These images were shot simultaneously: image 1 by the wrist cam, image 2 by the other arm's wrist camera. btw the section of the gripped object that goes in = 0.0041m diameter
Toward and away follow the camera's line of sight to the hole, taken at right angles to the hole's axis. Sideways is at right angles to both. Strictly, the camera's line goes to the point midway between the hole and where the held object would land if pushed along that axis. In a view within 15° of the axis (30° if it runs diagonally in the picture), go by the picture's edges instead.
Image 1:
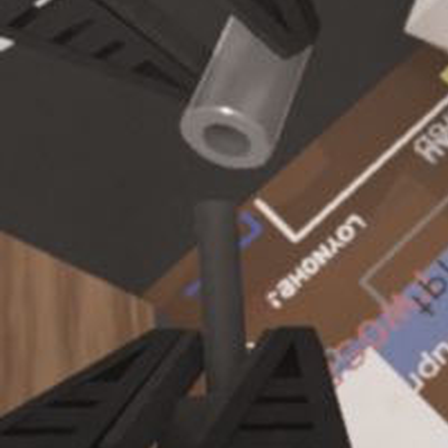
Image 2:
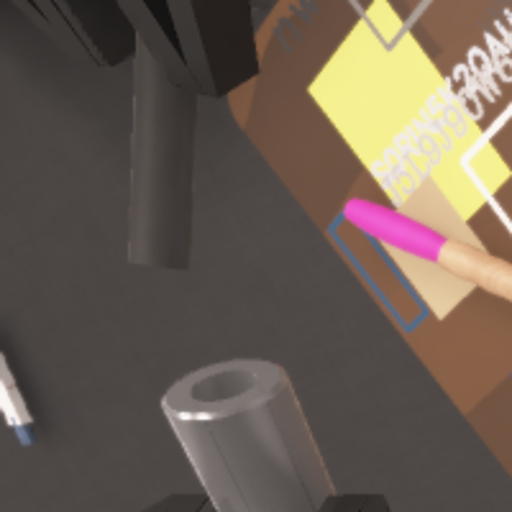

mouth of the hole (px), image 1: (226, 140)
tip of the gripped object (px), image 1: (216, 205)
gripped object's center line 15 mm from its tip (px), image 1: (224, 337)
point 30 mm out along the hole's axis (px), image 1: (139, 348)
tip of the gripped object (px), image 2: (159, 266)
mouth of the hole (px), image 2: (224, 385)
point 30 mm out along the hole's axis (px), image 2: (44, 1)
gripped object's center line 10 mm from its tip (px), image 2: (164, 137)
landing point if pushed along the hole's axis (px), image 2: (213, 379)
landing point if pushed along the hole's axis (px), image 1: (242, 141)
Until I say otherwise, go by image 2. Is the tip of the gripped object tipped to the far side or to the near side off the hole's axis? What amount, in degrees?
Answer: near side, 17 deg
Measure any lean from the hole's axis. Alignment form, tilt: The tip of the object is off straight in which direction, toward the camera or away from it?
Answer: The tip is off straight by 17° toward the camera.
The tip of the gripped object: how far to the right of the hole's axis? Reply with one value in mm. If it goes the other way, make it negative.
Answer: -0.6
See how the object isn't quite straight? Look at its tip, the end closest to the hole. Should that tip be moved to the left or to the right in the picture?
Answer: Right
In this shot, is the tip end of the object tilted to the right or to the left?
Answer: It's tilted to the left.
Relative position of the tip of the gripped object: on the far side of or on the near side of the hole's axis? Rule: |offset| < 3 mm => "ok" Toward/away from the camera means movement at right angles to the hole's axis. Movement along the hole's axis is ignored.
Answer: ok
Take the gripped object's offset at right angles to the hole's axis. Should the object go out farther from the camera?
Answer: No
